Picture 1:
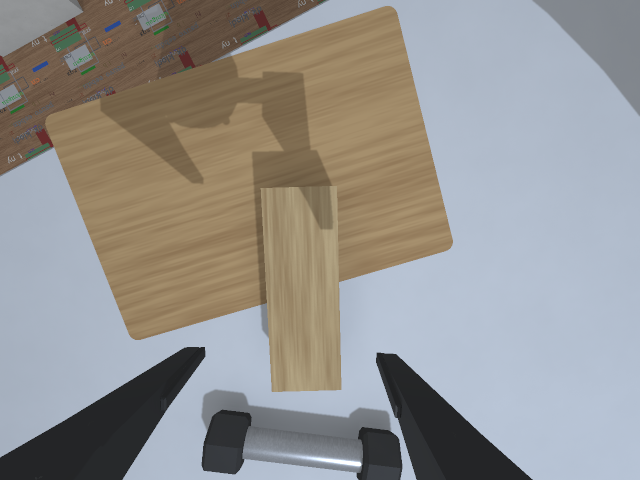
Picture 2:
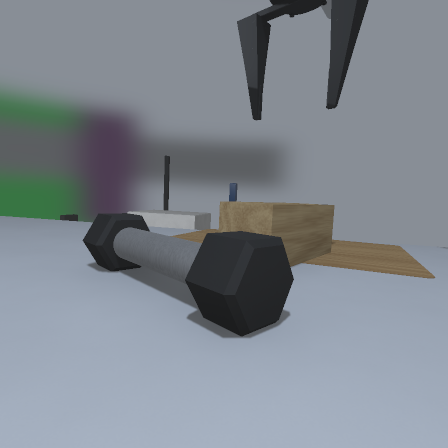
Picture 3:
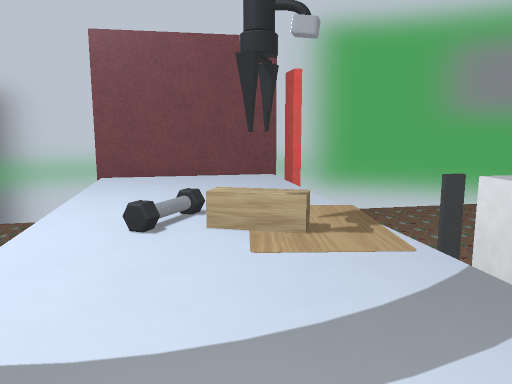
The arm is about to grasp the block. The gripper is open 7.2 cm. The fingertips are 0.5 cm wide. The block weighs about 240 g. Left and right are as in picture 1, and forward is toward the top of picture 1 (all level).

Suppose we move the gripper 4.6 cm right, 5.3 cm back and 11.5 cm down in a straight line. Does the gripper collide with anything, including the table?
Yes.
